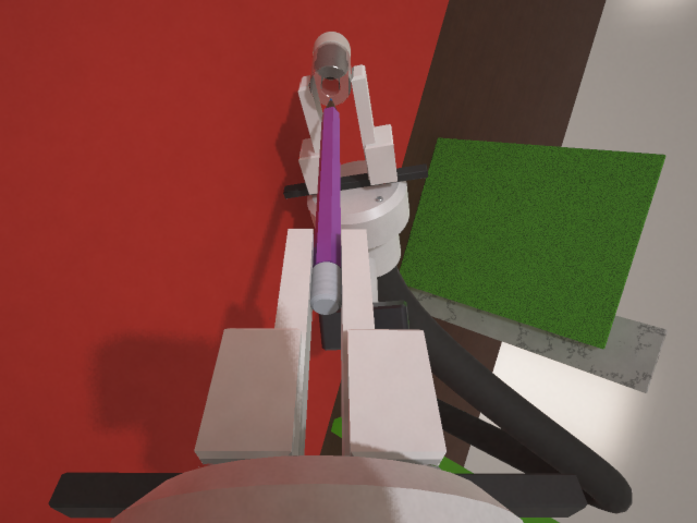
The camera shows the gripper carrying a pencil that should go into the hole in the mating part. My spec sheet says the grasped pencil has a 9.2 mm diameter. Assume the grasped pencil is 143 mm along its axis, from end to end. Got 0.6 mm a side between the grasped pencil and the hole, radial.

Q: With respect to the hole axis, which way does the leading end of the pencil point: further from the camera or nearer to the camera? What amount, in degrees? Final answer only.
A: further, 8 degrees

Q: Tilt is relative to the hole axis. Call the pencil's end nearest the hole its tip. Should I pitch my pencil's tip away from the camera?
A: No.

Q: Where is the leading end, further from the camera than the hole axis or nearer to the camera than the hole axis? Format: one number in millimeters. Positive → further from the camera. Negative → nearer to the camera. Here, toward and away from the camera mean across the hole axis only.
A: 2.8

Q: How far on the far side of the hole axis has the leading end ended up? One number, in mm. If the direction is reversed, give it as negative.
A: 2.8

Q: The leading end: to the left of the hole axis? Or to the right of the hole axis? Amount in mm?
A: right, 0.7 mm

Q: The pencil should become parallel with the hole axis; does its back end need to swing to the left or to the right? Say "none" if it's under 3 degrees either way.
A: none

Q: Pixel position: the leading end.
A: (331, 99)

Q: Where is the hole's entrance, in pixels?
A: (330, 87)

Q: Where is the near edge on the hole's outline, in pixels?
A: (330, 77)

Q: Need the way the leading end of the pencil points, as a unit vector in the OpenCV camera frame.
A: [0.00, -0.70, 0.71]

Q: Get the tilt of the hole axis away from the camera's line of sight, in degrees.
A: 29 degrees

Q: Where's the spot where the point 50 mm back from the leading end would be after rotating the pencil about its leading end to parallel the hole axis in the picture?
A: (328, 157)

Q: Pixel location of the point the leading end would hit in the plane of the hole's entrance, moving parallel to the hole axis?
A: (331, 92)

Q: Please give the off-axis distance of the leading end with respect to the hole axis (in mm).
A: 2.9 mm
